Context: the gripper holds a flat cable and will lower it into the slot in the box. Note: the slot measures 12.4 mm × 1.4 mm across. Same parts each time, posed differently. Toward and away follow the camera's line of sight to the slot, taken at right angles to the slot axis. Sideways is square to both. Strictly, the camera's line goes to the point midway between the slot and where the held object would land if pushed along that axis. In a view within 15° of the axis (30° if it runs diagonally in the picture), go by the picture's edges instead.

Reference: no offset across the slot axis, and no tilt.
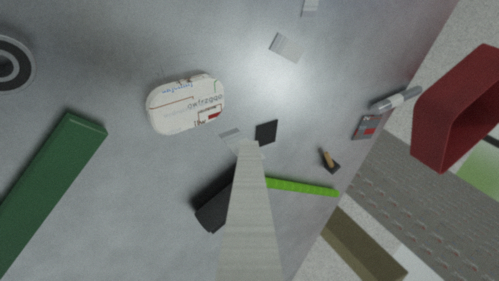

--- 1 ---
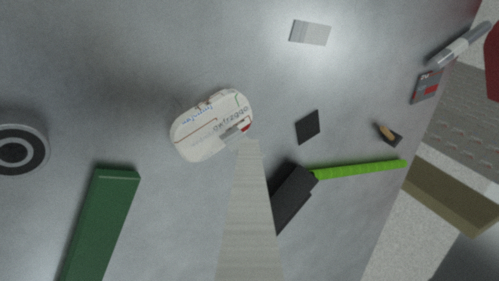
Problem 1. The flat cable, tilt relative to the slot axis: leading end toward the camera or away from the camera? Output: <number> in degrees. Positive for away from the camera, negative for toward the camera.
-3

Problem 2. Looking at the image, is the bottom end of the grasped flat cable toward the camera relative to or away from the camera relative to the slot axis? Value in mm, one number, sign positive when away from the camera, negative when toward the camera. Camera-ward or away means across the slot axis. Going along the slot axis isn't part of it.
-1.5

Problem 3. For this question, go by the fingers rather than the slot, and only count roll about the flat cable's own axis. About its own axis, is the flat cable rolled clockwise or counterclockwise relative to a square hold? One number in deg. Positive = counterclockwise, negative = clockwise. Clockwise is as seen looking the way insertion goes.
14

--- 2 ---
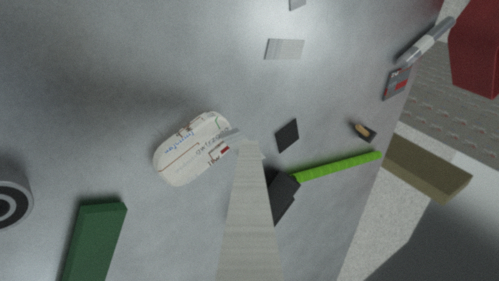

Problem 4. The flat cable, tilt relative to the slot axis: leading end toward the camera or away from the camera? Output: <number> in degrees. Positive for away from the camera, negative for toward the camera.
2

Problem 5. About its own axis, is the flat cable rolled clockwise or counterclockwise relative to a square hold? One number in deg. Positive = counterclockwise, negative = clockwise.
0

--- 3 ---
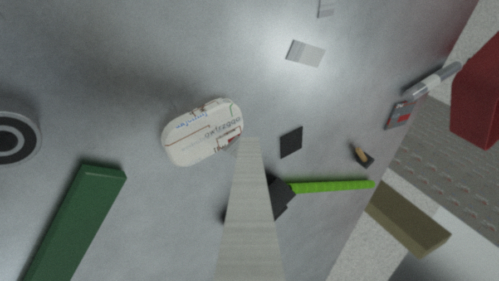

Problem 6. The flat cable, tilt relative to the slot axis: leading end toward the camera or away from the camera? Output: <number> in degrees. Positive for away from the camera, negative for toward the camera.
18

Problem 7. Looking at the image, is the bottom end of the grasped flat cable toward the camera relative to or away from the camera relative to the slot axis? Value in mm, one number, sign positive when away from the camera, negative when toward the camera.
3.2

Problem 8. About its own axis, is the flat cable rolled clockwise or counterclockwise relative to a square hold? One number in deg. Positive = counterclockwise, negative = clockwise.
26

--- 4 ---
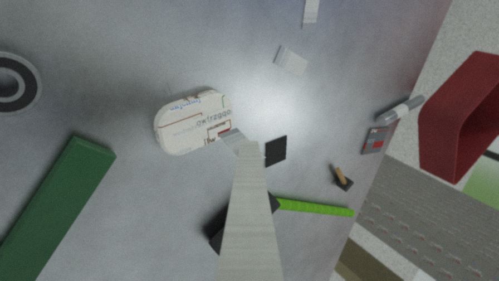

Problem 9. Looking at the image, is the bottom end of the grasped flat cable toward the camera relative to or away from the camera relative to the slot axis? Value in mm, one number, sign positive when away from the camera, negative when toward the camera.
-2.2

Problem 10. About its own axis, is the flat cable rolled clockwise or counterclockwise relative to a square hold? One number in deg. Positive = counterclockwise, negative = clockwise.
0

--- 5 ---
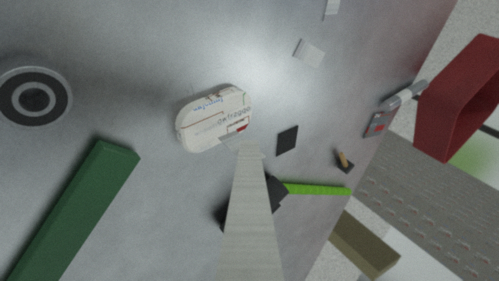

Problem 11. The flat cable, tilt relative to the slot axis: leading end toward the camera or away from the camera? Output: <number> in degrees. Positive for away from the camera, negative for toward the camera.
5

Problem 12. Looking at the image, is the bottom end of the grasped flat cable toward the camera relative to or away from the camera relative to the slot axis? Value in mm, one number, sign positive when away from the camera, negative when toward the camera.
-6.4

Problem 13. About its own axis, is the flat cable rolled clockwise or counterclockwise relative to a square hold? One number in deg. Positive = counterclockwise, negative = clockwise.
0

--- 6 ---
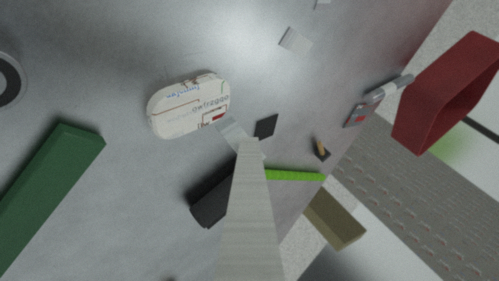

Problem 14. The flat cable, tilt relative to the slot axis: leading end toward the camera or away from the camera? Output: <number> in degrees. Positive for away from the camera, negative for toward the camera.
-22

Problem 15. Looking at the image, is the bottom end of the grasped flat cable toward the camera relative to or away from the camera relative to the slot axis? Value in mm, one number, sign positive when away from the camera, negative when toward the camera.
-4.9

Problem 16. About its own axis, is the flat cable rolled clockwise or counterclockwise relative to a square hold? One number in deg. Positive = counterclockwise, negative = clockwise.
4

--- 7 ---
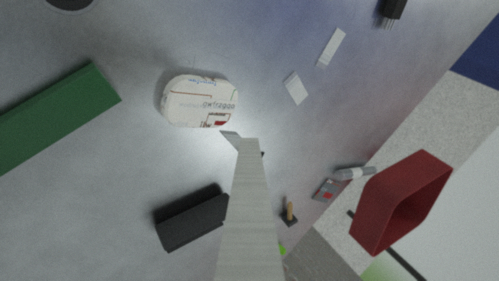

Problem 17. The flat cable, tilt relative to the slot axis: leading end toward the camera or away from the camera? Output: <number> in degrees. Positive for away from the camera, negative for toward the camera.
0

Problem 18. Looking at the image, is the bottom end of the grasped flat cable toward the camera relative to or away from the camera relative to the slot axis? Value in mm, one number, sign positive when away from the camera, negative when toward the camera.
-4.9

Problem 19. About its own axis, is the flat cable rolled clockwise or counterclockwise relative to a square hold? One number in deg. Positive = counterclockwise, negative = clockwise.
-28
